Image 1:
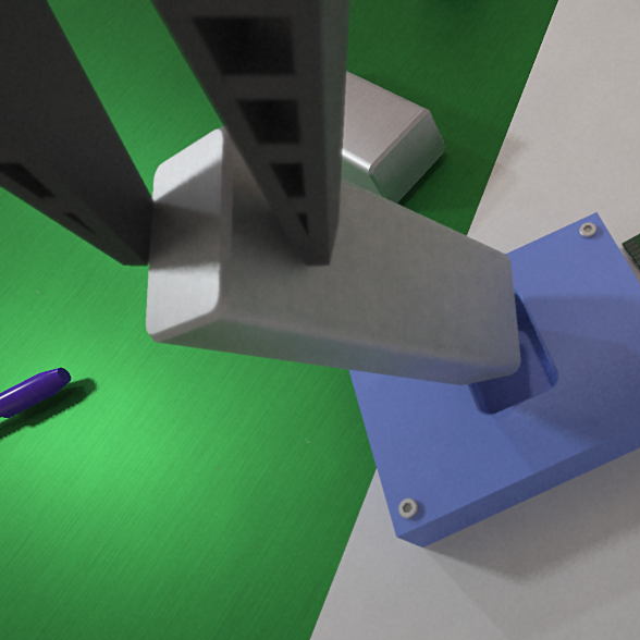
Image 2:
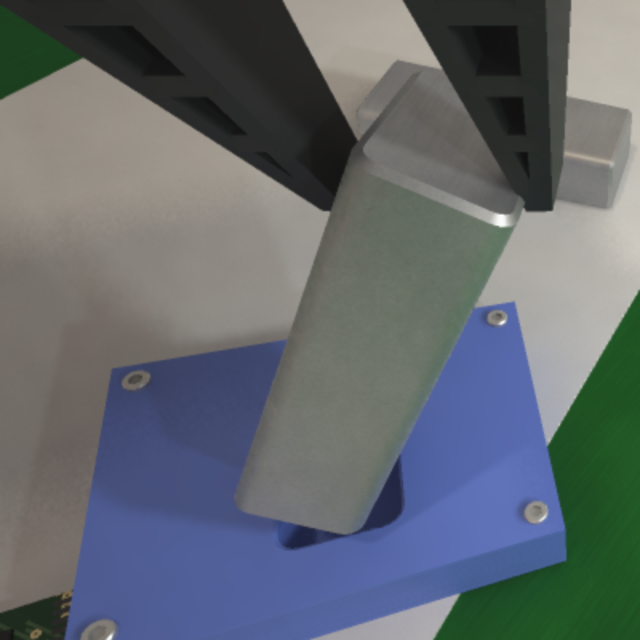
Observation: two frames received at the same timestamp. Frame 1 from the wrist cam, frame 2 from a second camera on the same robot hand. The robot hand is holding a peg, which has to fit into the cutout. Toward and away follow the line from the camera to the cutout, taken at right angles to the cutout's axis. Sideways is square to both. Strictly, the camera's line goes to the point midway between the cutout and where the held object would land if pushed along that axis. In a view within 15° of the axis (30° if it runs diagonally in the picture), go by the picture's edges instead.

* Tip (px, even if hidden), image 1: (483, 320)
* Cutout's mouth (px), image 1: (500, 349)
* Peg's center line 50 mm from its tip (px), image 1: (345, 279)
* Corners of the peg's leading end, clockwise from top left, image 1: (450, 275), (509, 256), (520, 369), (458, 383)
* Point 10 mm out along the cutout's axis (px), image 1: (491, 334)
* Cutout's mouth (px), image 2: (338, 462)
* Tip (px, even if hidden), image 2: (328, 456)
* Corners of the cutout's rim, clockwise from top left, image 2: (278, 409), (391, 387), (402, 518), (276, 552)
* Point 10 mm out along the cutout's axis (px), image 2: (327, 441)
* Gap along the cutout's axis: 11.7 mm
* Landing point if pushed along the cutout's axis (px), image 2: (341, 479)
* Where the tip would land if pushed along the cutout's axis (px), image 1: (493, 337)
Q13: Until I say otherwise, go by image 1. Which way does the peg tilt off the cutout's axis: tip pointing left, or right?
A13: Right
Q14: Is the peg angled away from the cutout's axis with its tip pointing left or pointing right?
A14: Right
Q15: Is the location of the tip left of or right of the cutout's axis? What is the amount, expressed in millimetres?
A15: Left, 0.1 mm
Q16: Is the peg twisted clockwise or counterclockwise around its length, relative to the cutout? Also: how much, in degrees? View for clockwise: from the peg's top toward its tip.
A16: Clockwise, 21°
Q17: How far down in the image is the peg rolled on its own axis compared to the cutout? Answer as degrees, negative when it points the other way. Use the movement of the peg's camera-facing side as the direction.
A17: 21
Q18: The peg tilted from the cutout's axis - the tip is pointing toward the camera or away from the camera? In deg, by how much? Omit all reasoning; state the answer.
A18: Away, 2°
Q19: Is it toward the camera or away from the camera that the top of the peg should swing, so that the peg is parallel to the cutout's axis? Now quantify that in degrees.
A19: Away, 2°
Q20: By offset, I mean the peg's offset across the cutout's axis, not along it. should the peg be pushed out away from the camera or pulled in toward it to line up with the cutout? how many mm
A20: pulled in toward the camera, 4.5 mm
